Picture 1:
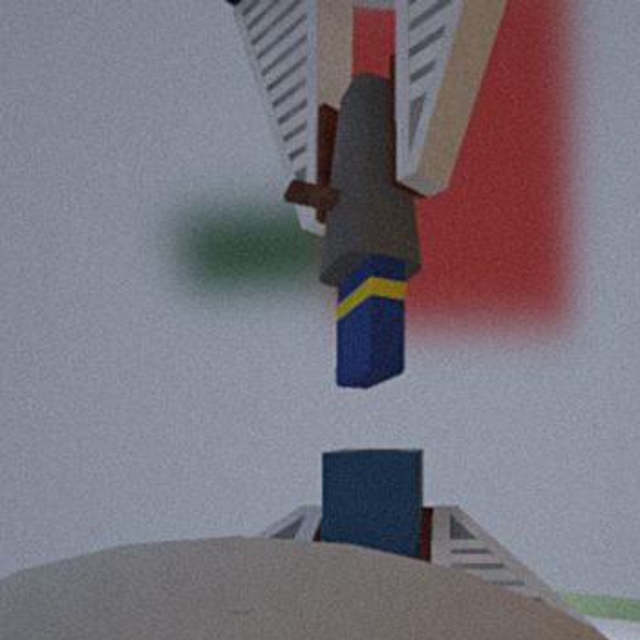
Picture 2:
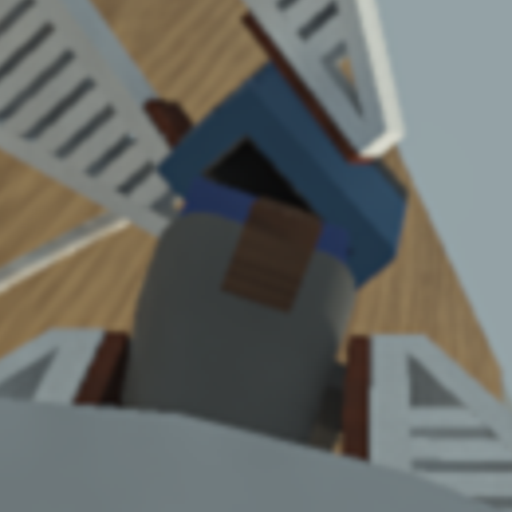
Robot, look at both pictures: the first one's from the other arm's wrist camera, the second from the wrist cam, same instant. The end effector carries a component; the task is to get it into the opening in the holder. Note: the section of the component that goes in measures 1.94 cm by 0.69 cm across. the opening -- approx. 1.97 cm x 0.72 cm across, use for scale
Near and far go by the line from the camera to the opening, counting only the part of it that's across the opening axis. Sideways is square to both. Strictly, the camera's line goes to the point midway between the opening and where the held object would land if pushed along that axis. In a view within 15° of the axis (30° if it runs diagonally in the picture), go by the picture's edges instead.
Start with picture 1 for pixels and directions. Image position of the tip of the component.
[368, 380]

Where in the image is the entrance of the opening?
[378, 450]

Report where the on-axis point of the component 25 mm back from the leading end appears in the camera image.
[369, 257]

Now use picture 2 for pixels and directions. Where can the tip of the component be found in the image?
[263, 227]

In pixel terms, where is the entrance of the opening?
[276, 212]

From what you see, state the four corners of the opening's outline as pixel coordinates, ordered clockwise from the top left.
[205, 173], [246, 138], [347, 251], [306, 284]

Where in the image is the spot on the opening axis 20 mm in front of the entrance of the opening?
[250, 261]

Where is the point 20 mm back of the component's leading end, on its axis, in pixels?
[246, 296]

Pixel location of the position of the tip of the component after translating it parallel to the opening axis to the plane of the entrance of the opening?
[280, 196]

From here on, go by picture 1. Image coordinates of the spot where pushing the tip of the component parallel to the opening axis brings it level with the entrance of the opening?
[368, 450]

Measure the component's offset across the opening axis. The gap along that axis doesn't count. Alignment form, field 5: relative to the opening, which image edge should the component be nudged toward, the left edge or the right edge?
Right edge

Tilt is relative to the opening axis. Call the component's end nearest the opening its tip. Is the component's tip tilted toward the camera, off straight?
Yes.

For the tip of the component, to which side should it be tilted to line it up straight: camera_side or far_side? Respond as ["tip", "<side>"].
["tip", "far_side"]

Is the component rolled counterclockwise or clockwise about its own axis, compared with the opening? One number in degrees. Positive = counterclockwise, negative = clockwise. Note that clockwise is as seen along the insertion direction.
28

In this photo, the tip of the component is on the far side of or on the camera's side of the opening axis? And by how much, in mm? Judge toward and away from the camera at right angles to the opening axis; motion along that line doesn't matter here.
1.1 mm to the camera's side

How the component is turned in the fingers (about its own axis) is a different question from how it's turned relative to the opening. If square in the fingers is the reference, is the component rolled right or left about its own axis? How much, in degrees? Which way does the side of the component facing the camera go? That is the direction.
20 deg left
